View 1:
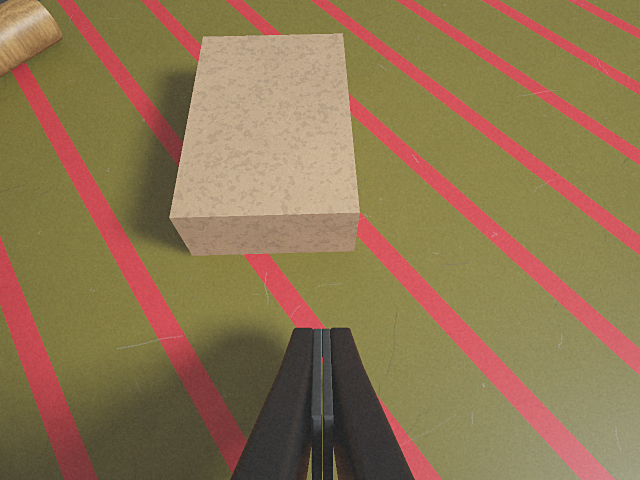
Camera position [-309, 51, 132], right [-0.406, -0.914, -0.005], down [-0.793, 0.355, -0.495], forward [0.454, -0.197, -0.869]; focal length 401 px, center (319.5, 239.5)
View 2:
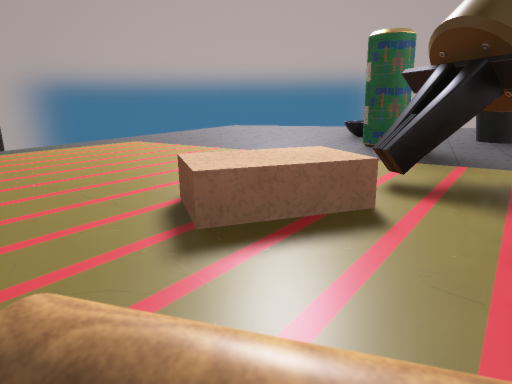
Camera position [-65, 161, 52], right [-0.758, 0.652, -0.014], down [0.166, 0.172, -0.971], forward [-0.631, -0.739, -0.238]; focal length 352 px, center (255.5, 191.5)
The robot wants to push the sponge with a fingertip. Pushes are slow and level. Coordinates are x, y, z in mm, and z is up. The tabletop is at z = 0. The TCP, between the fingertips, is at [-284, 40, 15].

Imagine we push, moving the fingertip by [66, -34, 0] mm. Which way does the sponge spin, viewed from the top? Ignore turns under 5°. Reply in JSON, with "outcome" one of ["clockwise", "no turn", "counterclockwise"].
{"outcome": "counterclockwise"}

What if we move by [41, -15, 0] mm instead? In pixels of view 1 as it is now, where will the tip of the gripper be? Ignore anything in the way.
[313, 232]

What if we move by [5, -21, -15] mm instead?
[373, 333]
